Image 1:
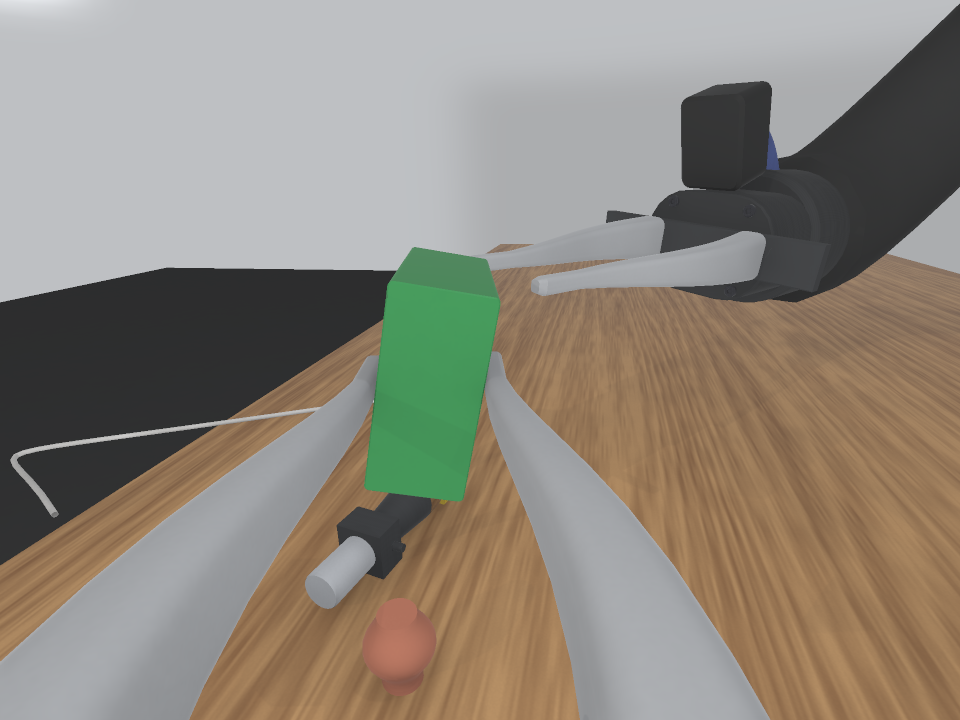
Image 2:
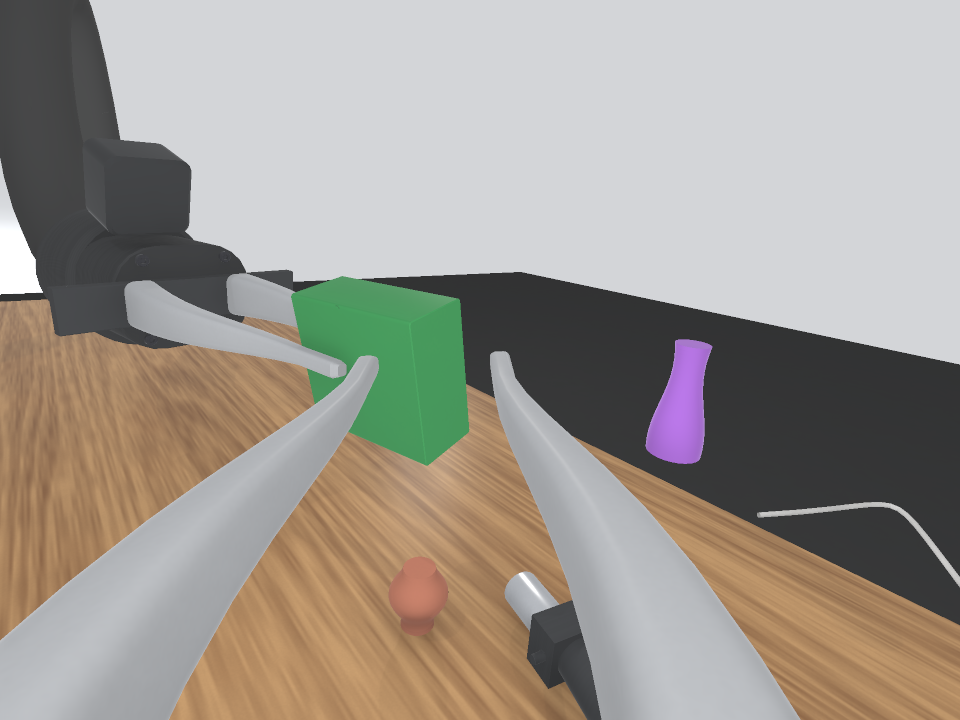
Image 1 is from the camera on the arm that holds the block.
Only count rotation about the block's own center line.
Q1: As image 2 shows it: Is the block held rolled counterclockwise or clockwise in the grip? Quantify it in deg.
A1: 11 degrees counterclockwise

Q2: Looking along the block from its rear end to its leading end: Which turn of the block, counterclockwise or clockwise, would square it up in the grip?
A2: counterclockwise

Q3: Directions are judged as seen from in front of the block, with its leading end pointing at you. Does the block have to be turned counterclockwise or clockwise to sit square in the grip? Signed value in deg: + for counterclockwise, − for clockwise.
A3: -11

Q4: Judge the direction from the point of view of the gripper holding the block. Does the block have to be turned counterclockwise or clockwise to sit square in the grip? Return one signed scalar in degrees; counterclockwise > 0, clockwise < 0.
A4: 11
